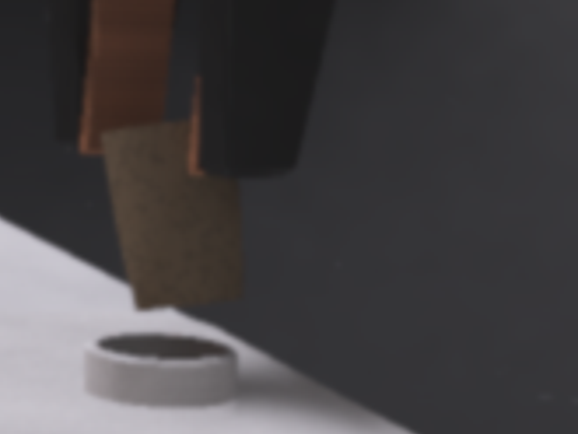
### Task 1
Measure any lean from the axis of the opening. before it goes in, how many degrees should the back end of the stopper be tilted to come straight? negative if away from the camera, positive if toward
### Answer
+10°
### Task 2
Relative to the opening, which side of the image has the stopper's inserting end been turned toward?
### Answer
Right
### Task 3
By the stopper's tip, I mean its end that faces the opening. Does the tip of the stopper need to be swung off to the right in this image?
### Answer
No.
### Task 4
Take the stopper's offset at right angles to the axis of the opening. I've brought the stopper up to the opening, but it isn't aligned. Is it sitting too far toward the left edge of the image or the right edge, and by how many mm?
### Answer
The right edge, 3.2 mm
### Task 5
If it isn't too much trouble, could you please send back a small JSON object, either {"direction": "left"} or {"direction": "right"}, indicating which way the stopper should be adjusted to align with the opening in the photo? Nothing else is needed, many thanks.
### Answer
{"direction": "left"}
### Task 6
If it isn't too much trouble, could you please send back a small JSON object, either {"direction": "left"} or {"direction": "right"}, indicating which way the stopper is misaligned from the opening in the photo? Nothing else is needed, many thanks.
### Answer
{"direction": "right"}
